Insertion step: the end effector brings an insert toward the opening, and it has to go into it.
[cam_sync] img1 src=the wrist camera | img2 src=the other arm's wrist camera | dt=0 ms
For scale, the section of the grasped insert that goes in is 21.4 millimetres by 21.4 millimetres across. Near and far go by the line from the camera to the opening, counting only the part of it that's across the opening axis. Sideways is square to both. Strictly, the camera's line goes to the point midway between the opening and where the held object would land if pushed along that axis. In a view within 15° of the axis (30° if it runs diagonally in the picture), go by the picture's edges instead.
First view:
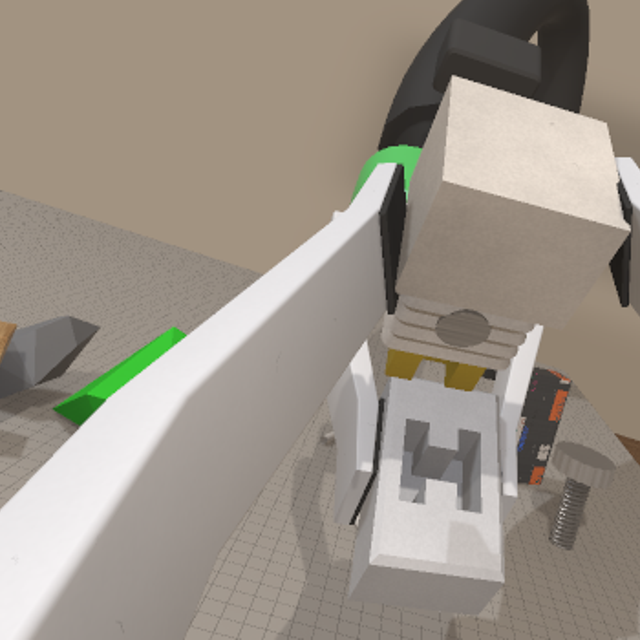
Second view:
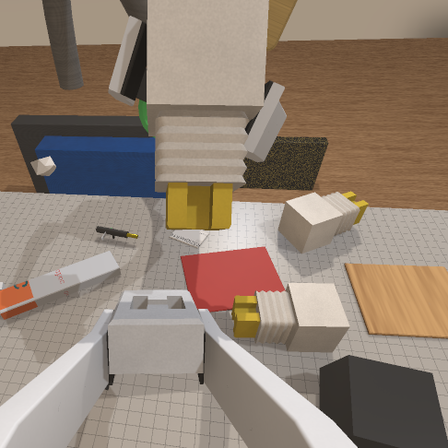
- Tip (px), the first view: [431, 346]
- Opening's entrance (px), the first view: [442, 464]
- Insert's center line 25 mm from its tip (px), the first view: [463, 284]
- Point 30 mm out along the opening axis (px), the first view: [483, 396]
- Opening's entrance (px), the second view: [157, 302]
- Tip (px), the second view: [195, 229]
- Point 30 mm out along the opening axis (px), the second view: [157, 229]
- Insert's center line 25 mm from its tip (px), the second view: [197, 158]
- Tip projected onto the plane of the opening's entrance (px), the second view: [194, 308]
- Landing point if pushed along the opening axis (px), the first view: [394, 416]
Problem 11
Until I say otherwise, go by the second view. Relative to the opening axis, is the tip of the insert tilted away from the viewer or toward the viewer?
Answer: Toward
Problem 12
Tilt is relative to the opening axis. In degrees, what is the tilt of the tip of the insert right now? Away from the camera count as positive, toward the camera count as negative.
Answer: -4°
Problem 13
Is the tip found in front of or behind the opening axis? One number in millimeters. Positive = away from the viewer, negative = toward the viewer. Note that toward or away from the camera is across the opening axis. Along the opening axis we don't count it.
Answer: -10.0
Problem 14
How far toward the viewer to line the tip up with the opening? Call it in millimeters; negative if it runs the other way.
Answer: -10.0
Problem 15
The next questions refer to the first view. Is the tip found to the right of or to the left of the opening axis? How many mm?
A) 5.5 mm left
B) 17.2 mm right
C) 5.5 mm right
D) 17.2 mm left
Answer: D
